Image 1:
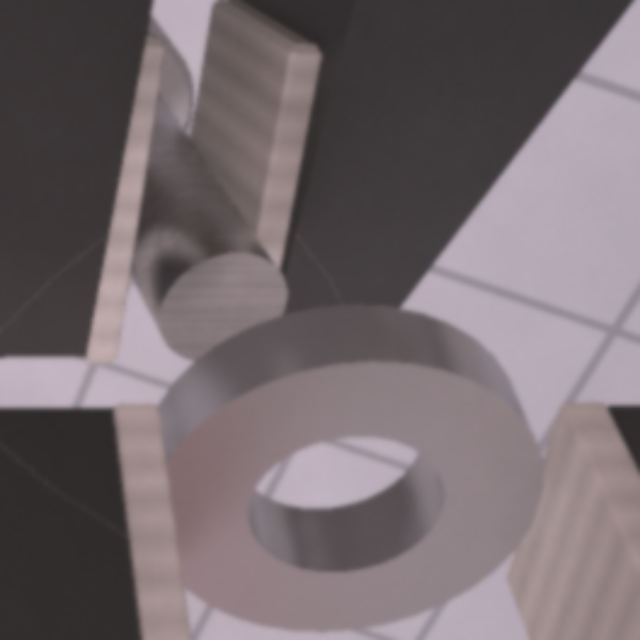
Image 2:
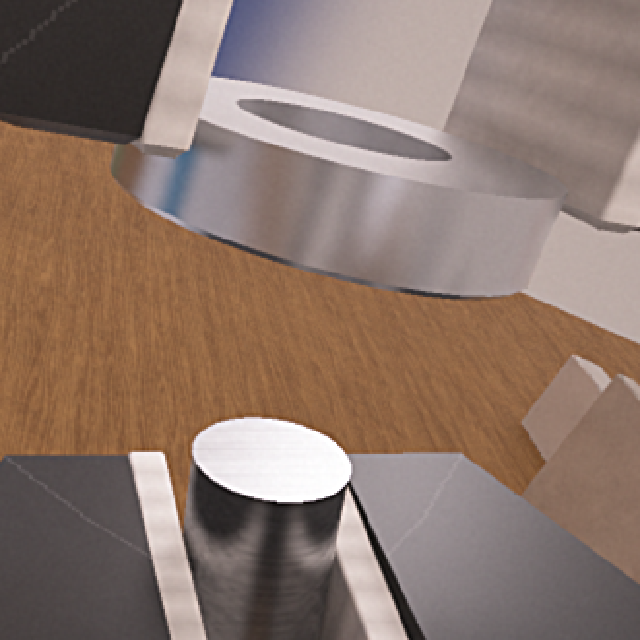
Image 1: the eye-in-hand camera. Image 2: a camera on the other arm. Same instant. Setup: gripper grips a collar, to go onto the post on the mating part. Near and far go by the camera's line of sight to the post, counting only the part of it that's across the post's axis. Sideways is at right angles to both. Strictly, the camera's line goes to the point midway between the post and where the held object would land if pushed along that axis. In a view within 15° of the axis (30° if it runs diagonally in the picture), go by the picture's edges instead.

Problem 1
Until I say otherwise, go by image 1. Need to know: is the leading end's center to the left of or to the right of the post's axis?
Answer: right
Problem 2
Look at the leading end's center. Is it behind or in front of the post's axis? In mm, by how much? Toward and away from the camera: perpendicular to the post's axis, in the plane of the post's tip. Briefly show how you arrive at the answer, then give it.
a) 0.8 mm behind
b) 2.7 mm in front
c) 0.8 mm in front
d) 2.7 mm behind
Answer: Image 1: leading end at (328, 443), post at (223, 308)
Image 2: leading end at (310, 220), post at (270, 457)
Let g be the gap along the axis, d the offset away from image 1's camera, and s the offset to the right in image 1
s ≈ 1.1 mm
In image 1 it looks 8.7 mm out along the axis: 0.68 g + 0.74 d - 0.01 s = 8.7
In image 2 it looks 0.1 mm across the axis (right is positive): -0.84 d - 0.54 s = 0.1
Solving: g = 13.7 mm, d = -0.8 mm
Answer: c
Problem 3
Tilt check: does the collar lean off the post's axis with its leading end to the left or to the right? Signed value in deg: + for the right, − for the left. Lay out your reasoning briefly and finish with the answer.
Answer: Leading end at (328, 443)
10 mm back along its center line: (370, 597)
If it were straight, that would be at (416, 586)
The difference has a component of 45.3 px to the left
At about 21.7 px/mm, that's 45.3 / 21.7 = 2.1 mm
Its back end leans asin(2.1 / 10) = 12° that way, so its leading end points to the right
Answer: 12
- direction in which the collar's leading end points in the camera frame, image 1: [0.00, -0.59, 0.81]
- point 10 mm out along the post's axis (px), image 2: (296, 285)
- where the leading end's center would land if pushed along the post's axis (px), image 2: (271, 472)
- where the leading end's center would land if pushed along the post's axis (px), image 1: (233, 289)
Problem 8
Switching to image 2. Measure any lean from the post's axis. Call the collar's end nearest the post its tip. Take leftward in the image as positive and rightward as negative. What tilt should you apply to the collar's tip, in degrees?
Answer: -10°
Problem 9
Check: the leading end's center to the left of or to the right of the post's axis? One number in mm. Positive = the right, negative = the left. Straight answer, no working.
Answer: 0.1
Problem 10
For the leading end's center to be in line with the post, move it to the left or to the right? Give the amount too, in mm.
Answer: left, 0.1 mm
